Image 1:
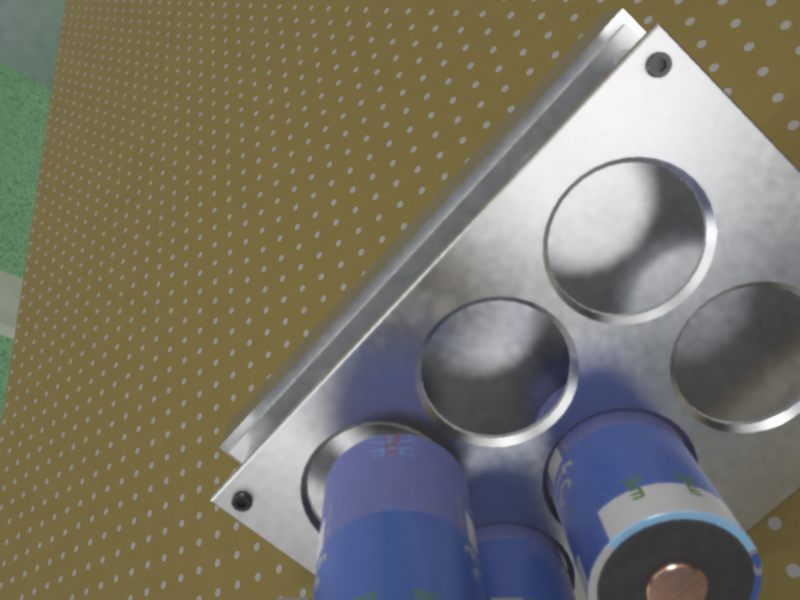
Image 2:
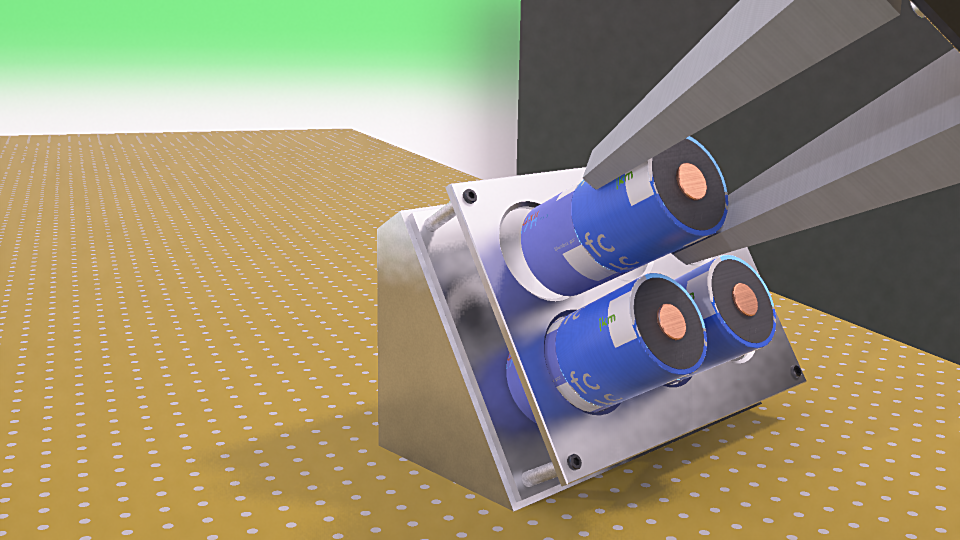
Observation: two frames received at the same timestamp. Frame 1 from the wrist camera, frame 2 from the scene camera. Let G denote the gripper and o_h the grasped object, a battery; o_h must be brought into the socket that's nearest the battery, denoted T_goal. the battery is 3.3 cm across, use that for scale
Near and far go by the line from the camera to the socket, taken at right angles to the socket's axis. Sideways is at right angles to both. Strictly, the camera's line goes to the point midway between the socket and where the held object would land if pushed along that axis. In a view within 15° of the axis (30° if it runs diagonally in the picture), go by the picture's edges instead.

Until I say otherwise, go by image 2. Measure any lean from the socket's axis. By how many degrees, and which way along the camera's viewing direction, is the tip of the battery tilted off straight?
4° away from the camera
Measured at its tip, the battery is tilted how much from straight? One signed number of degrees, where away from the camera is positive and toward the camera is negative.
+4°
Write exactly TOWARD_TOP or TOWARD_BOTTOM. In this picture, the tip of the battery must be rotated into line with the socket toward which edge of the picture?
TOWARD_BOTTOM
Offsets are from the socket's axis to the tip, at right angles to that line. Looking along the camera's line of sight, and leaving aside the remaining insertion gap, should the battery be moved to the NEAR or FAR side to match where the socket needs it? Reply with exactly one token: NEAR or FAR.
NEAR
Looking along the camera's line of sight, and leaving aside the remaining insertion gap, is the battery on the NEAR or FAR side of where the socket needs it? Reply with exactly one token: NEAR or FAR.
FAR
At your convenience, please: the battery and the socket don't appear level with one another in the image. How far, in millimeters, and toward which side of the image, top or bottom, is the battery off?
Toward the bottom, 2.8 mm
